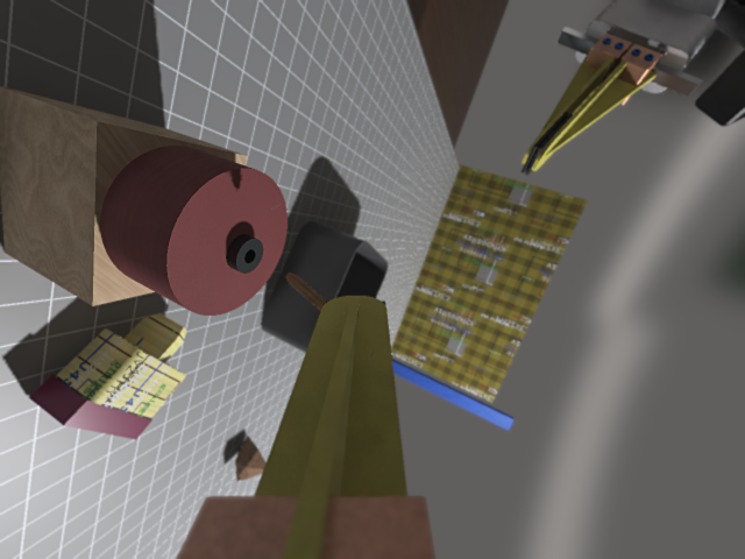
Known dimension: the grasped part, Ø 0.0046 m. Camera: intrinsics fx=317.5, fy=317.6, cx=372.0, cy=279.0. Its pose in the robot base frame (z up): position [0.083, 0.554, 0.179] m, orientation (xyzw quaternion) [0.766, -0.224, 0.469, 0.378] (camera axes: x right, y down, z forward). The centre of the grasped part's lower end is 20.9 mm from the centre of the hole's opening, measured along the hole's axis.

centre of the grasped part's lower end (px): [288, 274]
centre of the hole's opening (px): [250, 256]
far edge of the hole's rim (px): [254, 258]
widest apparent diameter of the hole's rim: 15 px
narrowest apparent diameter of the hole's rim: 10 px
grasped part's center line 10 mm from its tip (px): [305, 290]
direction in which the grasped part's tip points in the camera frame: [-0.76, -0.62, 0.19]
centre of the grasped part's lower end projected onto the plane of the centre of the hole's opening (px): [248, 257]
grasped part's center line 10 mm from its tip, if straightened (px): [308, 284]
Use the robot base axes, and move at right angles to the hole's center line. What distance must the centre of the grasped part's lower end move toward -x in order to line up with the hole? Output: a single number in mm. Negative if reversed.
-1
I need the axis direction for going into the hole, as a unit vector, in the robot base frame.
[0.00, 0.00, -1.00]
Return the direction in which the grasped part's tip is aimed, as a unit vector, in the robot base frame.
[0.19, 0.23, -0.96]
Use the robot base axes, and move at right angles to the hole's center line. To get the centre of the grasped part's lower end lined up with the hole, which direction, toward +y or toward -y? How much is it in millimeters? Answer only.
-y, 1 mm
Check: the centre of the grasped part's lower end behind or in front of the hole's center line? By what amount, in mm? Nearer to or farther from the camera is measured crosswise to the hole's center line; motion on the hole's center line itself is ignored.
in front, 1 mm
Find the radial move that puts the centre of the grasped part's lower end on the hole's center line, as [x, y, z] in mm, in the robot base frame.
[1.1, -0.6, 0.0]
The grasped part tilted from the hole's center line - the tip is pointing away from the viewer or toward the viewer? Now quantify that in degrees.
toward, 6 deg
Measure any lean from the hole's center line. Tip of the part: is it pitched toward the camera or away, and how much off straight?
Toward, 6°
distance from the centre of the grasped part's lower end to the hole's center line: 1 mm
